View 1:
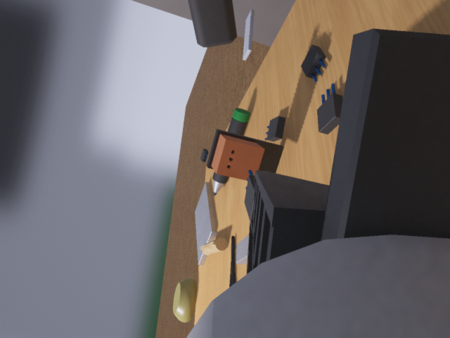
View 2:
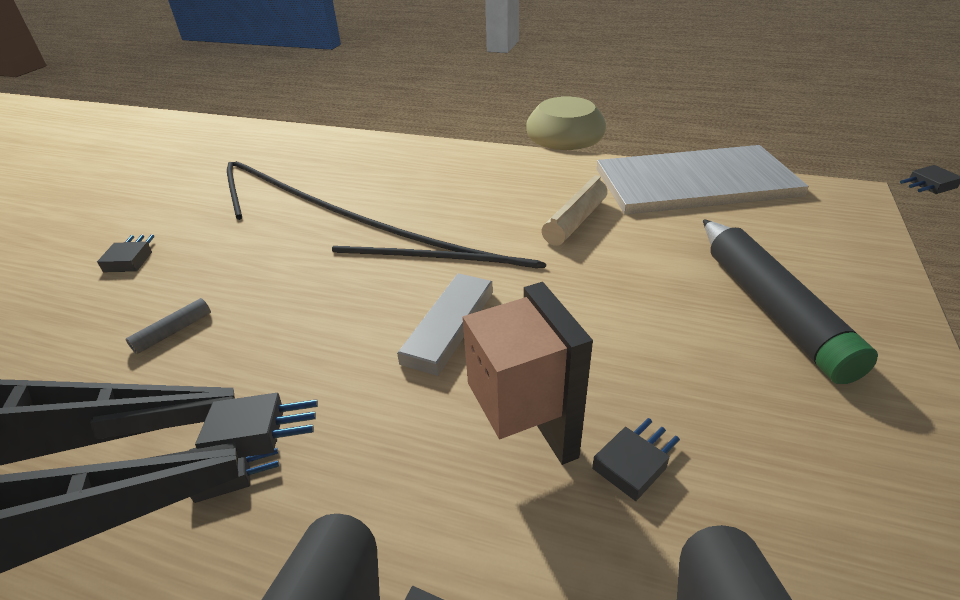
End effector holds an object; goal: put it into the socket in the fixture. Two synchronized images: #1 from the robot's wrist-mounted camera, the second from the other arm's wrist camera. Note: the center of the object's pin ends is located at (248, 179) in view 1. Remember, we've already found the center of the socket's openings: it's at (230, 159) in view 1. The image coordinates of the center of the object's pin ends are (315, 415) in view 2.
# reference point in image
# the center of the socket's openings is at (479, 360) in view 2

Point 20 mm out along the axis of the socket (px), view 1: (238, 167)
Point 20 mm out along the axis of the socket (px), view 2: (409, 383)
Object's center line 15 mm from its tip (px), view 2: (253, 424)
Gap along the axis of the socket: 45 mm
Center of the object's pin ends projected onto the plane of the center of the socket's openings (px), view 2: (479, 360)
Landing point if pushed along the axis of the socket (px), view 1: (230, 159)
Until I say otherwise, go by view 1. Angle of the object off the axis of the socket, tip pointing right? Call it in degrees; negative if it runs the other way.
4
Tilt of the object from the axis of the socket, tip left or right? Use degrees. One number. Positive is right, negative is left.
4
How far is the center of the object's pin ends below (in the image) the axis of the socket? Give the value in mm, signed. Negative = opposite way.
0
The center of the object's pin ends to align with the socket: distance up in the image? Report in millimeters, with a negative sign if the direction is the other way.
0
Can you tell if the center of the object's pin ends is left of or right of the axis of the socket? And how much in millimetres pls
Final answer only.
0 mm
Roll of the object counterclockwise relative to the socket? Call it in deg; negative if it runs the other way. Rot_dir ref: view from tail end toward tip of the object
12
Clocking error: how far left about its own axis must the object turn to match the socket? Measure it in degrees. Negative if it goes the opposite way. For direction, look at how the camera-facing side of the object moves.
-12
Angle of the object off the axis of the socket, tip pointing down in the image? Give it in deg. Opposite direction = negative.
-13
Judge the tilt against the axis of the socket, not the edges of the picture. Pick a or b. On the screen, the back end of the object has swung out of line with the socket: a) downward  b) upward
a
